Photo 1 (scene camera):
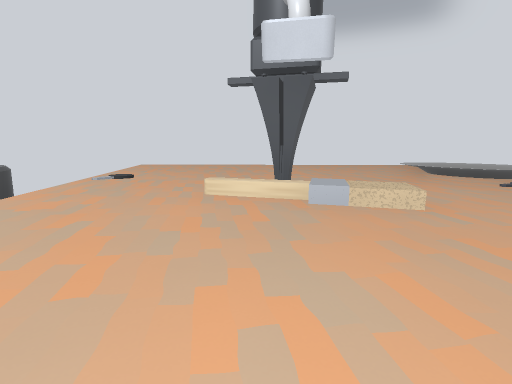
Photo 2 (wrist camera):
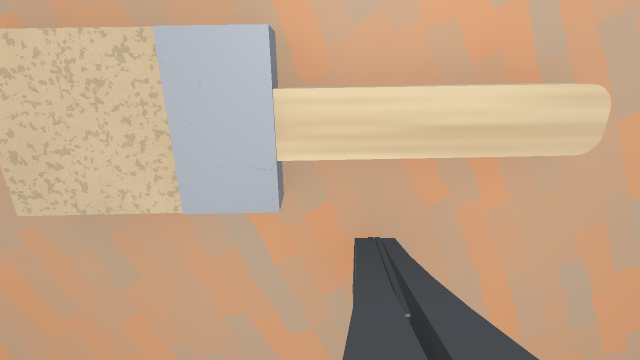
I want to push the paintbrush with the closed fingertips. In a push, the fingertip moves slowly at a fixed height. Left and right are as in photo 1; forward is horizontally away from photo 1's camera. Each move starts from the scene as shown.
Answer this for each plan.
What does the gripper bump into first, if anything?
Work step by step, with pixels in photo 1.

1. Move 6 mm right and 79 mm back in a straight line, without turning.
Path of the gripper's tip: (282, 182) to (304, 196)
Height above the table: 6 mm to 6 mm
After 27 mm, a finger hits the paintbrush at (295, 180).
Answer: The paintbrush

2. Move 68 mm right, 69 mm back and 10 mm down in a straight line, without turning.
Path of the gripper's tip: (282, 182) to (390, 209)
Height above the table: 6 mm to -4 mm
After 24 mm, a finger hits the paintbrush at (312, 178).
Answer: The paintbrush
